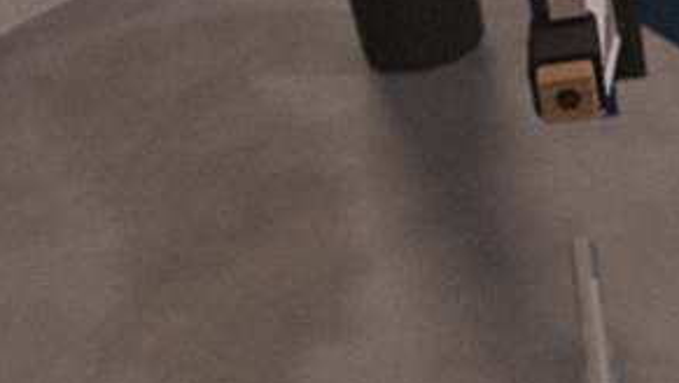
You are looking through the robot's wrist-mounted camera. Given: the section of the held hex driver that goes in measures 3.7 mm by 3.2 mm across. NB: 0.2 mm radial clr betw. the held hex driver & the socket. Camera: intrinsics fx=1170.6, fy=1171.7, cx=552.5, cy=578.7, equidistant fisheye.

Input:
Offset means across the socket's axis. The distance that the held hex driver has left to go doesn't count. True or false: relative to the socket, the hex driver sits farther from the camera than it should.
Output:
True

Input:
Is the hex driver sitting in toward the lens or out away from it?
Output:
out

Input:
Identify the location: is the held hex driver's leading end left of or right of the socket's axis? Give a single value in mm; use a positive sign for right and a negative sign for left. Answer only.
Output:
+1.0

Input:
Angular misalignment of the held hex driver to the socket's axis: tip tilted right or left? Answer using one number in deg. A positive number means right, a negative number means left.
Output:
-2
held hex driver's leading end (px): (582, 247)
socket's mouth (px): (568, 100)
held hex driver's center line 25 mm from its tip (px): (597, 365)
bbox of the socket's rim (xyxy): [555, 89, 581, 111]
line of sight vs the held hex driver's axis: 32°
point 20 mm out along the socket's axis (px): (571, 162)
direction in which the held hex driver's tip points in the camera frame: [-0.04, -0.75, 0.66]
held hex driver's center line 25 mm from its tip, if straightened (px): (588, 364)
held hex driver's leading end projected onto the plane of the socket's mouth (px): (577, 144)
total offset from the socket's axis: 7.4 mm
